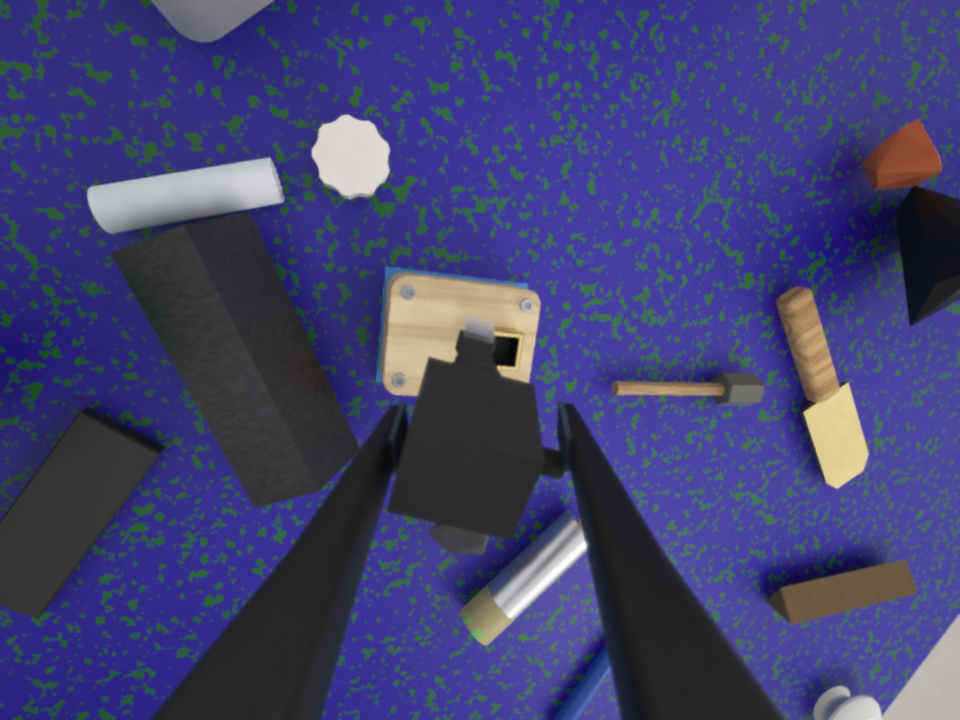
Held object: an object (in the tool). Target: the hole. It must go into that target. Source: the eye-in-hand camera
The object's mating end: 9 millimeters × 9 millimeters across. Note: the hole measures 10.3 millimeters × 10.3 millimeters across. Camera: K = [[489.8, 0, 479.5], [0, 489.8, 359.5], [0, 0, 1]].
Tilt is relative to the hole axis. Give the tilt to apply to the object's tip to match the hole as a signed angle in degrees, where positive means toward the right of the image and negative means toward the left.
-15°
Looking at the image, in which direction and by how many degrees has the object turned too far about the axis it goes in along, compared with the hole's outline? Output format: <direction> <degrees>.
clockwise 7
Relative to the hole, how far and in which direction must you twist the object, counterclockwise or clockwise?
Twist it 7° counterclockwise.
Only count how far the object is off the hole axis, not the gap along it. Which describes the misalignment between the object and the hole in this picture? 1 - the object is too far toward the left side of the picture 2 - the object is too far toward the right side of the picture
1
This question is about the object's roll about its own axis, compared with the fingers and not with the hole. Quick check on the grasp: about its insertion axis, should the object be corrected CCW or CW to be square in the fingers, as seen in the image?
CCW
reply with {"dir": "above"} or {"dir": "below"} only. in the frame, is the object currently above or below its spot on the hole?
{"dir": "above"}
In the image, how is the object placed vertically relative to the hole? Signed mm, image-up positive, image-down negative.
+7.6 mm
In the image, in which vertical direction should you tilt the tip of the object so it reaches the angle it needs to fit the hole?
Down
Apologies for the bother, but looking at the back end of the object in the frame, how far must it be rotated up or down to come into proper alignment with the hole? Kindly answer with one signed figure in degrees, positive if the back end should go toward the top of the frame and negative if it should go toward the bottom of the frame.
+13°
